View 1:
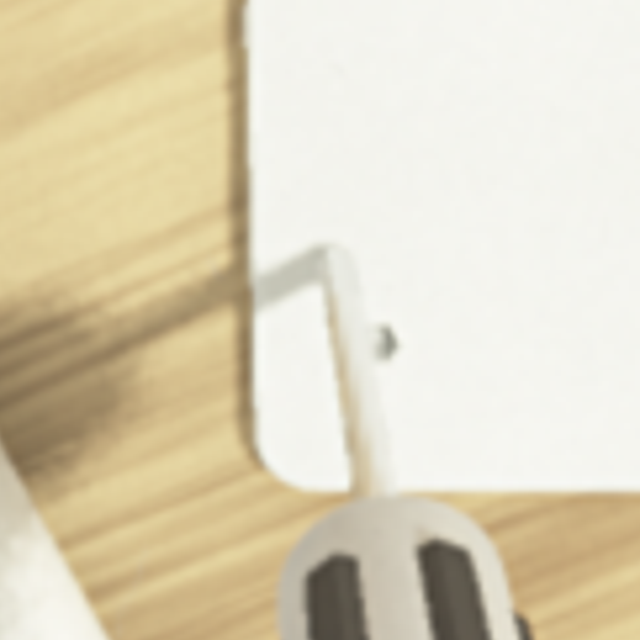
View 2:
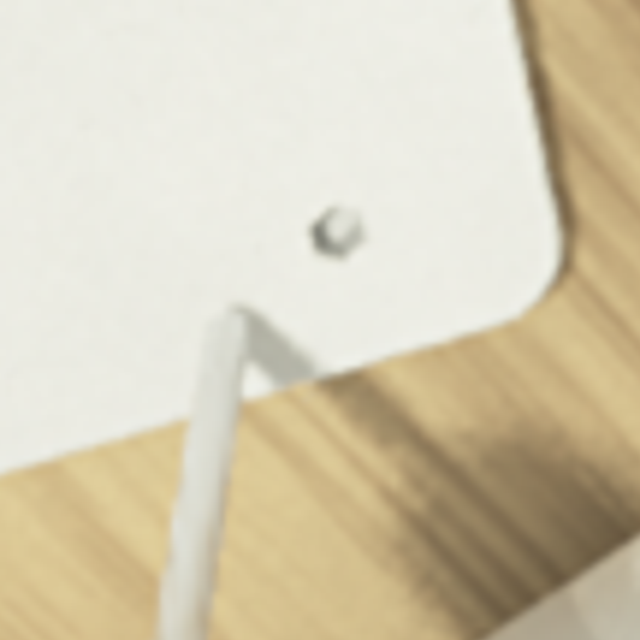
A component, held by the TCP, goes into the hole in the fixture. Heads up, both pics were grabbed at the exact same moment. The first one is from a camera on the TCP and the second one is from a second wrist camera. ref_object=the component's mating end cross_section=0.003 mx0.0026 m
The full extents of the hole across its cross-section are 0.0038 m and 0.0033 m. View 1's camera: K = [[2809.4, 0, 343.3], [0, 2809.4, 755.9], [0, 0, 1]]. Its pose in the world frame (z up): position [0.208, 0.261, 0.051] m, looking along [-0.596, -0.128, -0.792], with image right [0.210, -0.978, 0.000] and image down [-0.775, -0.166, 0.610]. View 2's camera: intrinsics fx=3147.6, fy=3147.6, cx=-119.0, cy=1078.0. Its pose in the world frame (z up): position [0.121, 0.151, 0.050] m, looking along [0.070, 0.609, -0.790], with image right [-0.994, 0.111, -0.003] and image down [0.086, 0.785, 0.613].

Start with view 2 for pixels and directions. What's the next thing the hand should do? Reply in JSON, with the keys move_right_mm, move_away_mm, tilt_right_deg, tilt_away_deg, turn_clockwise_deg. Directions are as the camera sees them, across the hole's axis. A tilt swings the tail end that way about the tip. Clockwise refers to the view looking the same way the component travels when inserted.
{"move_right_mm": 8.3, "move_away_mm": -3.2, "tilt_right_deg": 8, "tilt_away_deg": 3, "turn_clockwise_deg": 0}
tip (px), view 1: (337, 263)
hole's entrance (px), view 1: (375, 346)
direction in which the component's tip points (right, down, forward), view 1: [-0.06, -0.50, 0.87]
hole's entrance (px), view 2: (338, 235)
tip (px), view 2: (228, 328)
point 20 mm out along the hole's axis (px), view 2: (376, 369)
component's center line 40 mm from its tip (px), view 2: (183, 623)
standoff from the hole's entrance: 2 mm
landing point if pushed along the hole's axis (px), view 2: (225, 315)
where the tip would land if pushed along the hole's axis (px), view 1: (337, 250)
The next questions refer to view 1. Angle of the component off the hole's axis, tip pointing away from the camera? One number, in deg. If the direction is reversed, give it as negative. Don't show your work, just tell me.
8
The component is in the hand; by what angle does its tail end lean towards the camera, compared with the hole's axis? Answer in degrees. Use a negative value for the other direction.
8
